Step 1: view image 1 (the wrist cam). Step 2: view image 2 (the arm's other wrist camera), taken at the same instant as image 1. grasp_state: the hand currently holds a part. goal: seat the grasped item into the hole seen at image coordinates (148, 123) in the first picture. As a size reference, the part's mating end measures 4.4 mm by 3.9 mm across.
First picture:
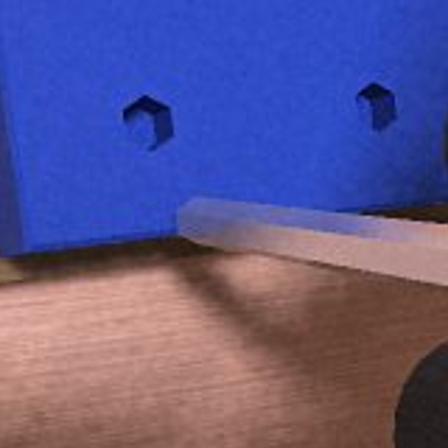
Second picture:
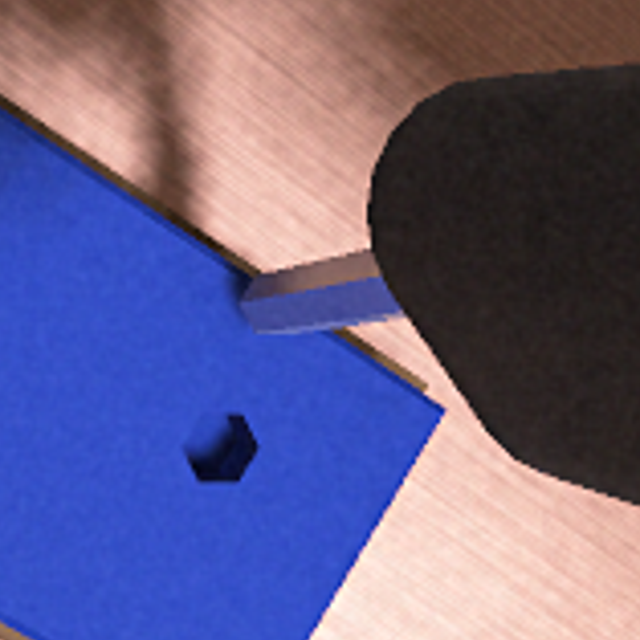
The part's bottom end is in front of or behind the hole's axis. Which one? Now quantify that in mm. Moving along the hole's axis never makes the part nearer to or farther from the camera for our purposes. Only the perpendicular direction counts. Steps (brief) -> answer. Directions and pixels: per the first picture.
The first picture: tip at (195,220), hole at (148,123)
The second picture: tip at (269,305), hole at (220,448)
Let g be the gap along the axis, d the offset away from the first picture's camera, and s the offset downward in the first picture
s ≈ 9.7 mm
In the first picture it looks 0.2 mm out along the axis: 0.34 g + 0.93 d - 0.12 s = 0.2
In the second picture it looks -1.0 mm out along the axis: 0.28 g - 0.96 d - 0.04 s = -1.0
Solving: g = 1.3 mm, d = 1.0 mm
Answer: behind, 1.0 mm

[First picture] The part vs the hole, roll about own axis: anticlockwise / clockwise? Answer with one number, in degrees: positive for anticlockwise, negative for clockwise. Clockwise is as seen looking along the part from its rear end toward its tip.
0
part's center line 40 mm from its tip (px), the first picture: (417,254)
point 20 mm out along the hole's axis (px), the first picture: (229,89)
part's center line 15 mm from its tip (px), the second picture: (358,288)
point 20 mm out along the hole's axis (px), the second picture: (313,488)
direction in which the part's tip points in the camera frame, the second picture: [-0.47, 0.14, 0.87]
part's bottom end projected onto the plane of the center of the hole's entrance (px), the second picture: (264,304)
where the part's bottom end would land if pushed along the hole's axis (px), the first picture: (190,221)

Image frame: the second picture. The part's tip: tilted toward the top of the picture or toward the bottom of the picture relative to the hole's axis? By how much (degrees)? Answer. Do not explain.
down, 7°

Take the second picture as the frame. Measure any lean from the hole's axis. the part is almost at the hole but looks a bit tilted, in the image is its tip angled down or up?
its tip is angled down.
